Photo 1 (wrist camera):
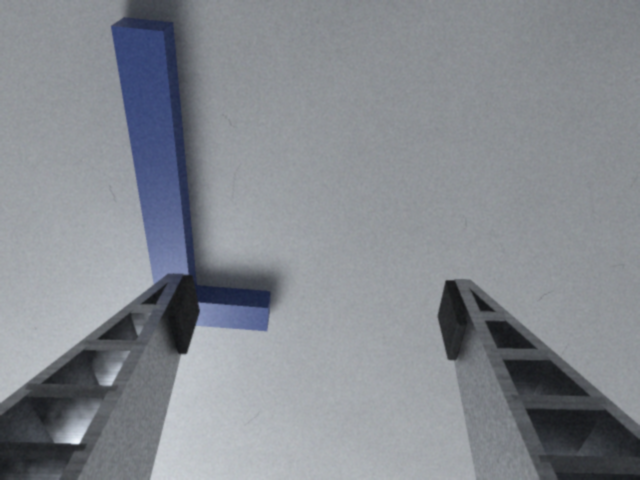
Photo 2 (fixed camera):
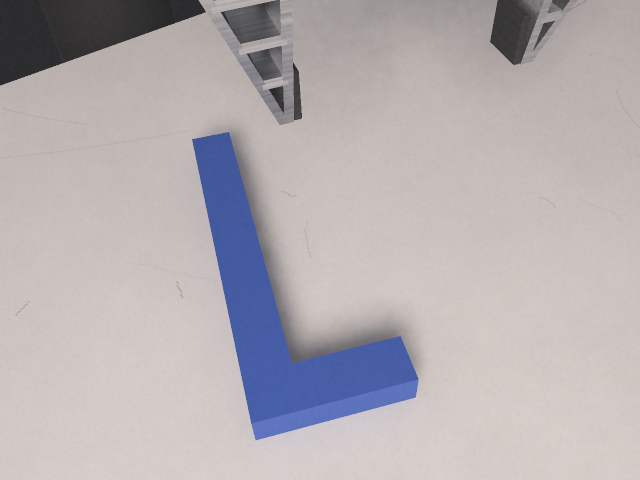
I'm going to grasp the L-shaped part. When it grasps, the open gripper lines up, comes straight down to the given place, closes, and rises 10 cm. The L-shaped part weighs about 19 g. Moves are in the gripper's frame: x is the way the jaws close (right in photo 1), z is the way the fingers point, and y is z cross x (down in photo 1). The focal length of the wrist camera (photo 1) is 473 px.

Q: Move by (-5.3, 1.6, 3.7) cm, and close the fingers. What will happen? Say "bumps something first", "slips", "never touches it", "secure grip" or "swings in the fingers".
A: never touches it

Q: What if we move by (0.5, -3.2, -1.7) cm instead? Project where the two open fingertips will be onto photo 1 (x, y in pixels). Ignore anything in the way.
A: (175, 233) and (509, 239)

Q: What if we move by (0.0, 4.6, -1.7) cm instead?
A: (207, 445) and (425, 450)

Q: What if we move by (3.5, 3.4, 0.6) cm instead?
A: (328, 359) and (532, 364)

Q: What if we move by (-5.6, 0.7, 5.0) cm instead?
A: (76, 207) and (254, 210)

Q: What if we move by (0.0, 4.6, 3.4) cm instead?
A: (235, 317) and (404, 321)

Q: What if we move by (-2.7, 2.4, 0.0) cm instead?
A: (116, 349) and (334, 353)

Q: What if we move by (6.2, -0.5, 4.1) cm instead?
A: (414, 198) and (612, 201)
